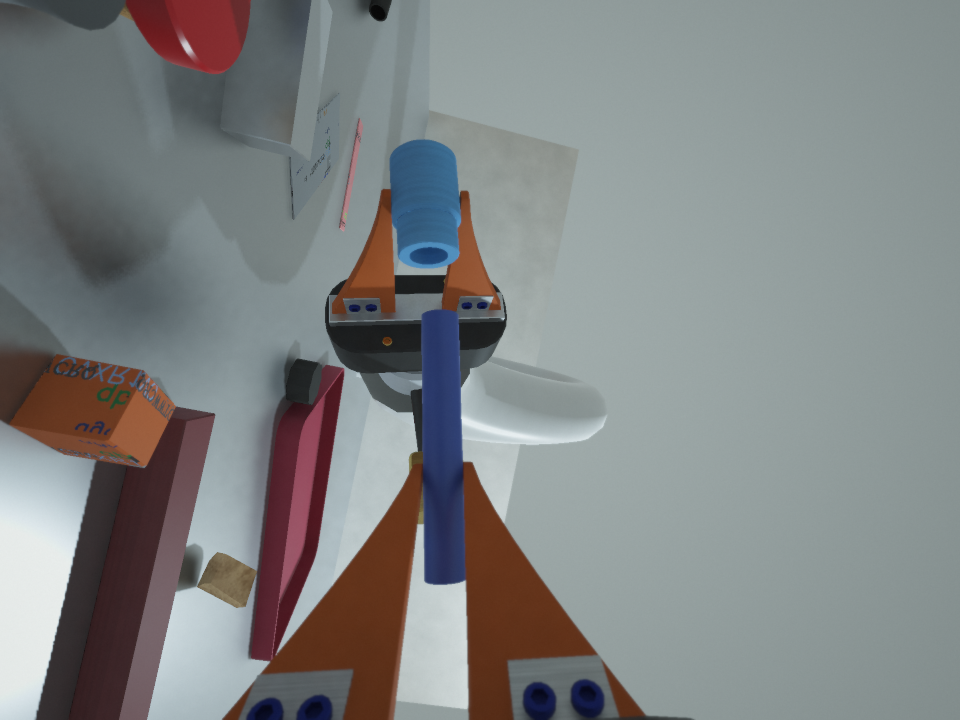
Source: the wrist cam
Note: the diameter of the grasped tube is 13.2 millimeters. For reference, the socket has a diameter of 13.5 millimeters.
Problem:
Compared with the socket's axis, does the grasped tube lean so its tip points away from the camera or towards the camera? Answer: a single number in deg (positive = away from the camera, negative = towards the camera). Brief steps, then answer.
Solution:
If it were straight, the grasped tube would be seen about 71° from end-on
It's seen about 70° from end-on
Its tail end leans 71 - 70 = 1° towards the camera, so its tip points away from the camera
Answer: 1
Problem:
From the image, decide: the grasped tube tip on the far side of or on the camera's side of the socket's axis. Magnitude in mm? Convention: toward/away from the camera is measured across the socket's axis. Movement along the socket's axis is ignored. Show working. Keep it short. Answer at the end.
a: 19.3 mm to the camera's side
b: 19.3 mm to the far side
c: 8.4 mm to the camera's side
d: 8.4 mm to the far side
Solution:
Tip at [439, 316], socket at [428, 256]
Gap along the axis ≈ 19.1 mm
Pushed straight in, it lands at [436, 266]
Its miss has a component of 10.3 px away from the camera
Scale that way ≈ 1.23 px/mm
Offset = 10.3 / 1.23 = 8.4 mm
Answer: d
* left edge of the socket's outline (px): [409, 257]
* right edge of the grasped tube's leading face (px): [458, 315]
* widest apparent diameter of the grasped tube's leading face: 37 px
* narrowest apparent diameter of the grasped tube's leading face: 13 px
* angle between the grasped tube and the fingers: 57 deg
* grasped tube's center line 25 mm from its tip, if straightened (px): [444, 385]
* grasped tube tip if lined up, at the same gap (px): [432, 308]
